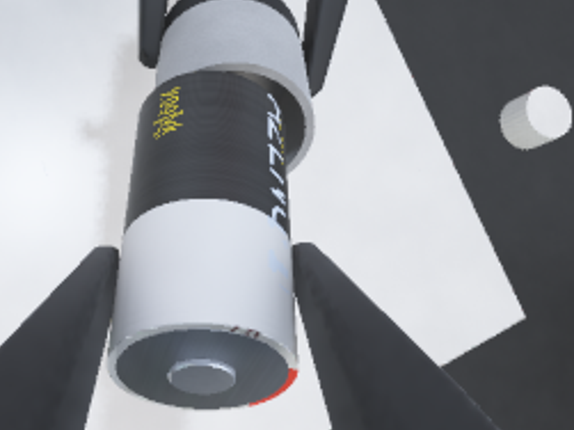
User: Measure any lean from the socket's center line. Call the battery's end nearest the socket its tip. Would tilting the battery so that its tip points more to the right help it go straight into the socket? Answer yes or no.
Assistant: no

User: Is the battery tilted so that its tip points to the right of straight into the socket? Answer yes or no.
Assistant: yes

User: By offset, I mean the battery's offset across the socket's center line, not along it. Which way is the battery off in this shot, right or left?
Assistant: It's off to the left.

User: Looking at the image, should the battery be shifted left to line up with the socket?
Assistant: No

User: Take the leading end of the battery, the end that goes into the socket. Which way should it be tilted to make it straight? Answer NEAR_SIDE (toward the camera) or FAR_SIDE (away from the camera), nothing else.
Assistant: FAR_SIDE

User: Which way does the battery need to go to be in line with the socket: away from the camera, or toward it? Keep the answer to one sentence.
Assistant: It needs to go away from the camera.

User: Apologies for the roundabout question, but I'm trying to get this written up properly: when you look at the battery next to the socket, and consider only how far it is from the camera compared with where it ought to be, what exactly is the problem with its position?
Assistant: It's too close to the camera
